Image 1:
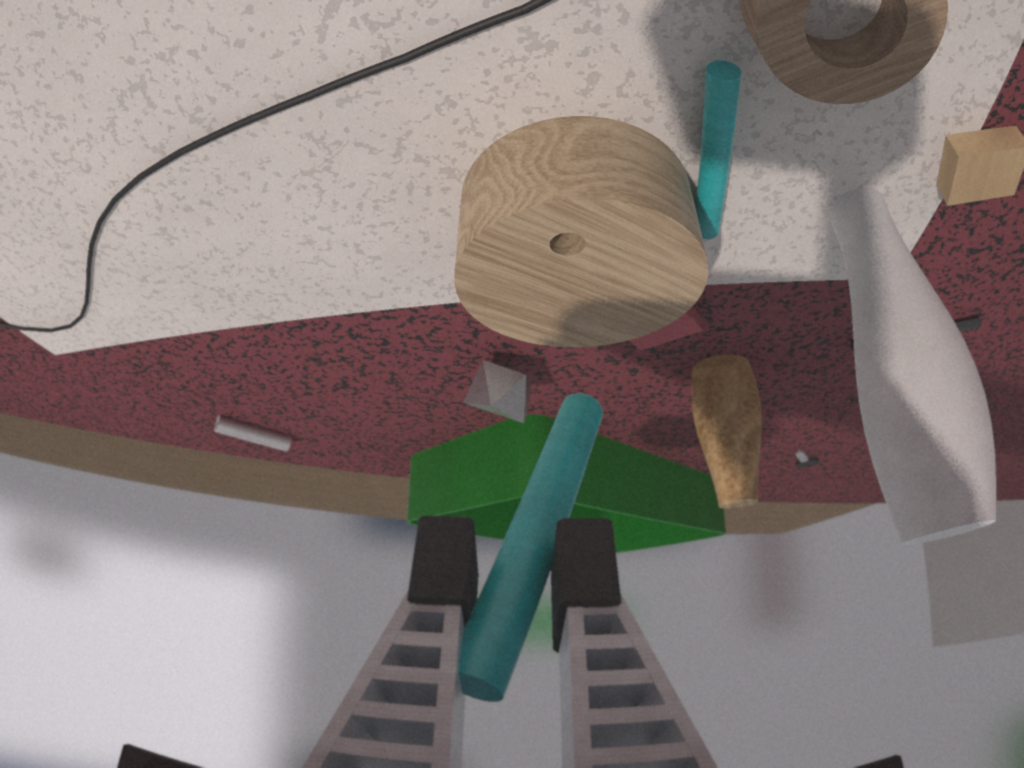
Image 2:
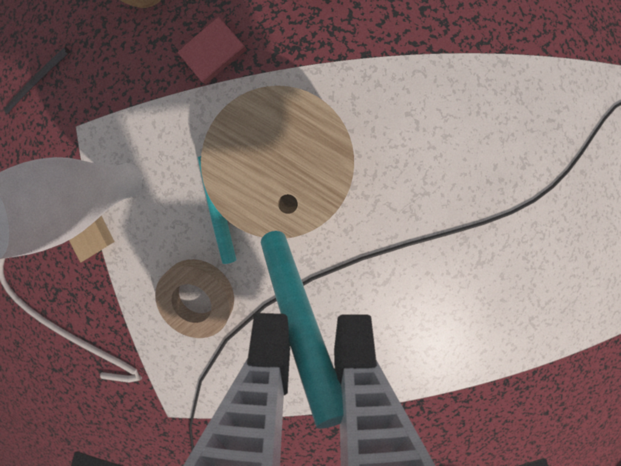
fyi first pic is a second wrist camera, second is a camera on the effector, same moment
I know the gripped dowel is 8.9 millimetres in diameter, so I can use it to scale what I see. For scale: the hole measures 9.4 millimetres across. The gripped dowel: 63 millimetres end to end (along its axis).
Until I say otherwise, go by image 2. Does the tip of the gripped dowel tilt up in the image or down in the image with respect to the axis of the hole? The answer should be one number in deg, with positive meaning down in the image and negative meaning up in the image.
-27
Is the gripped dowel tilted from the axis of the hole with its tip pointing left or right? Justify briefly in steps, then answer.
Tip at [273, 240]
50 mm back along its center line: [317, 374]
If it were straight, that would be at [243, 310]
The difference has a component of 67.1 px right
At about 4.43 px/mm, that's 67.1 / 4.43 = 15.1 mm
Its rear end leans asin(15.1 / 50) = 18° that way, so its tip points left
Answer: Left
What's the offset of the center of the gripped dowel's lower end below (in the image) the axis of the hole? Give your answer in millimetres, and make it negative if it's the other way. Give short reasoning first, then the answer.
Tip at [273, 240], hole at [287, 204]
Gap along the axis ≈ 47.3 mm
Pushed straight in, it lands at [285, 212]
Its miss has a component of 8.3 px down in the image
Scale that way ≈ 2.08 px/mm
Offset = 8.3 / 2.08 = 4.0 mm
Answer: 4.0
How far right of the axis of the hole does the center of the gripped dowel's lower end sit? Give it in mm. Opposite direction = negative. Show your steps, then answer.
Tip at [273, 240], hole at [287, 204]
Gap along the axis ≈ 47.3 mm
Pushed straight in, it lands at [285, 212]
Its miss has a component of 2.1 px left
Scale that way ≈ 2.11 px/mm
Offset = 2.1 / 2.11 = 1.0 mm
Answer: -1.0
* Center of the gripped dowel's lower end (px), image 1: [582, 410]
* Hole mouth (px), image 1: [567, 244]
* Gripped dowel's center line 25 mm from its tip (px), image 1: [550, 496]
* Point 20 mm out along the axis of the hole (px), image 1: [571, 310]
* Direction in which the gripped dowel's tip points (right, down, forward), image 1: [0.31, -0.56, 0.76]
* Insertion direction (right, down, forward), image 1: [0.01, -0.91, 0.42]
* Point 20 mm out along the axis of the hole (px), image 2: [283, 212]
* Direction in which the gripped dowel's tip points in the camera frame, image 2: [-0.29, -0.65, 0.70]
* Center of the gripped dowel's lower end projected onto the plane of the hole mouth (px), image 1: [572, 234]
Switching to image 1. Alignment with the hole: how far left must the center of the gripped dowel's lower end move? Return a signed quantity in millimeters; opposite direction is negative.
1.4
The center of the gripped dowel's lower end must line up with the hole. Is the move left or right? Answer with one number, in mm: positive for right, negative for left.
-1.4
